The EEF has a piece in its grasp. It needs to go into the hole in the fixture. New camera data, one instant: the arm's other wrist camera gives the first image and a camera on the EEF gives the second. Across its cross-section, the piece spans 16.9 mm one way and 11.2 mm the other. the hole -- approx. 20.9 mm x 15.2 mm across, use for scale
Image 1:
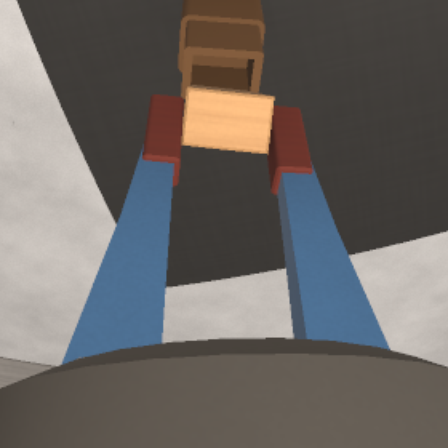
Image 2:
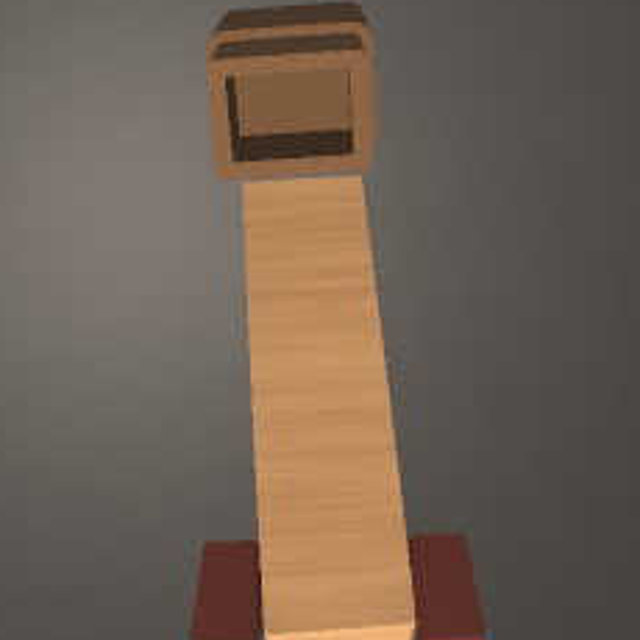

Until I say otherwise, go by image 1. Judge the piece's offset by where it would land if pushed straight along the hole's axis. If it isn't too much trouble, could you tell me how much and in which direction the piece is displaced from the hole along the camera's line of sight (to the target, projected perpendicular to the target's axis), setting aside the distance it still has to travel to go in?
6.8 mm toward the camera

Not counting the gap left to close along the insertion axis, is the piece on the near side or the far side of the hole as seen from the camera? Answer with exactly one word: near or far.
near

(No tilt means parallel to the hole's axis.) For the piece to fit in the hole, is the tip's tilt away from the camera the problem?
Yes

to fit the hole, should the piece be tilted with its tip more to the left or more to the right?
right

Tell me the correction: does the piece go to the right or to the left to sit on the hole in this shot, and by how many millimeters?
To the right, 1.1 millimeters

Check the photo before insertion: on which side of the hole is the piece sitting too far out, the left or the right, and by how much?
The left, 1.1 mm

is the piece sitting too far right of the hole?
no
